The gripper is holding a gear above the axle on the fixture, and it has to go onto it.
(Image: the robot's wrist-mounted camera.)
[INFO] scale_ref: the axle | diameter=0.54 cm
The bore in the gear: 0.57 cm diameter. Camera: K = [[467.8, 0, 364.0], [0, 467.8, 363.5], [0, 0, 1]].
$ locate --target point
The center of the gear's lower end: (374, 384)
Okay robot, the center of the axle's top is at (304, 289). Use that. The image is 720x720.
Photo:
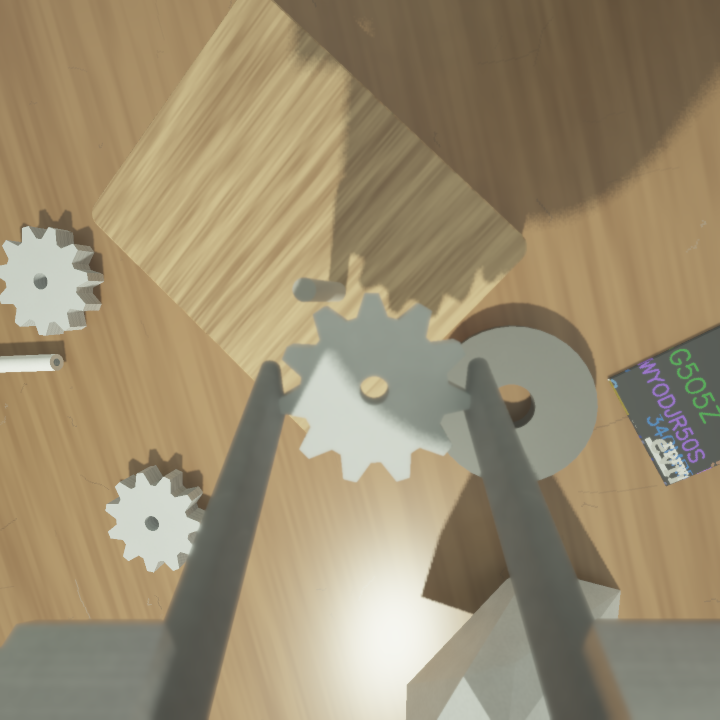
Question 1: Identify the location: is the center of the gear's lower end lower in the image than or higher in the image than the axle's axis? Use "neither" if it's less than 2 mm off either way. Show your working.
Leading end at (374, 384), axle at (304, 289)
Gap along the axis ≈ 5.0 mm
Pushed straight on, it lands at (377, 380)
Its miss has a component of 89.1 px toward the bottom of the picture
Scale that way ≈ 4.52 px/mm
Offset = 89.1 / 4.52 = 19.7 mm
Answer: lower
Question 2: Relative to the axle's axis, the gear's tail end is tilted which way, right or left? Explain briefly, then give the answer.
Leading end at (374, 384)
10 mm back along its center line: (374, 393)
If it were straight, that would be at (365, 393)
The difference has a component of 8.8 px right
At about 5.21 px/mm, that's 8.8 / 5.21 = 1.7 mm
Its tail end leans asin(1.7 / 10) = 10° that way, so its leading end points left
Answer: right
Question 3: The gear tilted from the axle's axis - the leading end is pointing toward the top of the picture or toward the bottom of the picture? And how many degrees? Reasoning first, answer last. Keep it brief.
Leading end at (374, 384)
10 mm back along its center line: (374, 393)
If it were straight, that would be at (365, 393)
The difference has a component of 0.1 px toward the top of the picture
At about 5.19 px/mm, that's 0.1 / 5.19 = 0.0 mm
Its tail end leans asin(0.0 / 10) = 0° that way
Answer: 0 deg
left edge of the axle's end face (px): (292, 289)
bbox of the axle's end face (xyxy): [292, 277, 316, 302]
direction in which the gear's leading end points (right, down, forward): [0.02, -0.13, 0.99]
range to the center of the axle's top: 10.6 cm
